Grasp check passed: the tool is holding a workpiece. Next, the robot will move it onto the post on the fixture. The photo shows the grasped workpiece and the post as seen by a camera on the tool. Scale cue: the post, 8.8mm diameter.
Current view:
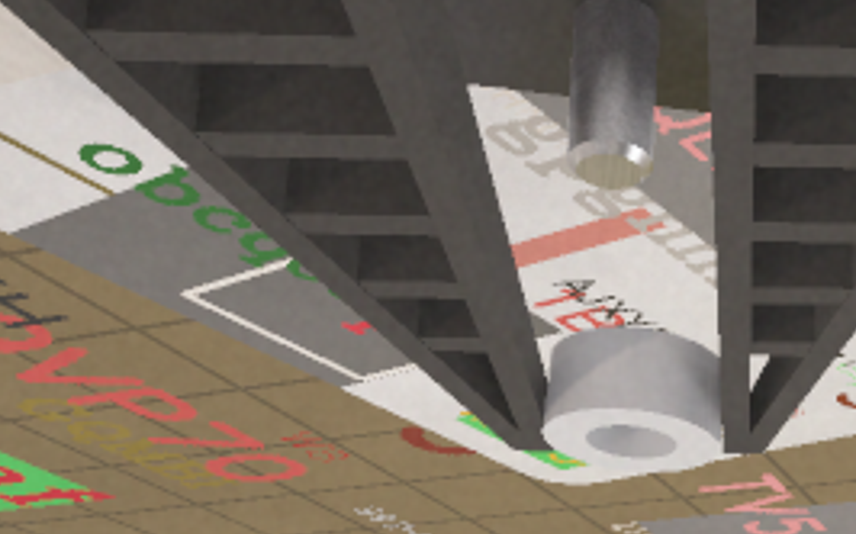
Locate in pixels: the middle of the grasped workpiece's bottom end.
[638, 362]
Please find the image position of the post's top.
[609, 171]
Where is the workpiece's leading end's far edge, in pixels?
[636, 394]
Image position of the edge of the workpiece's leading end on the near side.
[641, 325]
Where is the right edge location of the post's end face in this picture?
[643, 174]
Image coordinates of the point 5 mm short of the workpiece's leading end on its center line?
[634, 407]
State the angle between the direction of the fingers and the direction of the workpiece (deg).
91°
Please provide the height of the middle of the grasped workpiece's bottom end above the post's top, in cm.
1.8 cm
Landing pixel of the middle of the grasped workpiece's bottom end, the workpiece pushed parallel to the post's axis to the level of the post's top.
[645, 200]
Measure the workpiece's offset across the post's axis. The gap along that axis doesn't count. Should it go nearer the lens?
Yes
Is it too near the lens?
No
